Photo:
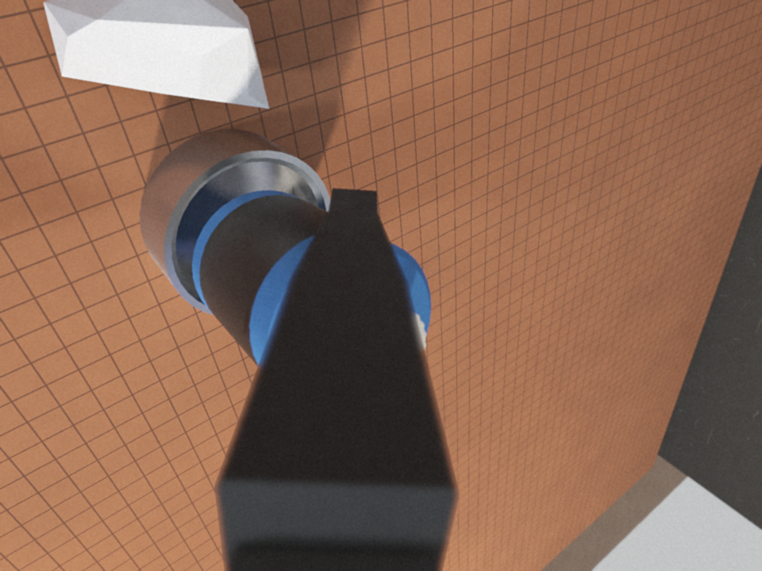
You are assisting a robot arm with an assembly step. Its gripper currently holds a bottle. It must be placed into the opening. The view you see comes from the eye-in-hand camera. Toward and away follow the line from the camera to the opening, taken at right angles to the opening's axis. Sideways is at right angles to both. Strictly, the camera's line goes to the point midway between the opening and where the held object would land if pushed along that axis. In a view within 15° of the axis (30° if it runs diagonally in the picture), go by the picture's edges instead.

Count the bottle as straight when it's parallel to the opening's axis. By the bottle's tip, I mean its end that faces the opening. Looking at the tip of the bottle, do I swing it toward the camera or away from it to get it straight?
Toward
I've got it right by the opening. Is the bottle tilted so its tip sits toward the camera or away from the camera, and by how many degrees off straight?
Tip away from the camera, 10°
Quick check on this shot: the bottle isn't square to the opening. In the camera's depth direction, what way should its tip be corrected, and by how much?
Toward the camera, 10°
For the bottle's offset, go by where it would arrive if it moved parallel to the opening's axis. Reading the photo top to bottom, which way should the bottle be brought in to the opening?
Toward the top
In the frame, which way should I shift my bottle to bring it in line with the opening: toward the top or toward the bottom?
top
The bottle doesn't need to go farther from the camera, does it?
No, it doesn't.
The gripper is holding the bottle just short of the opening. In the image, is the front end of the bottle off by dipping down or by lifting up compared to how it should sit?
down
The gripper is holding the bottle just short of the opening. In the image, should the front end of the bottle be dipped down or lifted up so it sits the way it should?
up
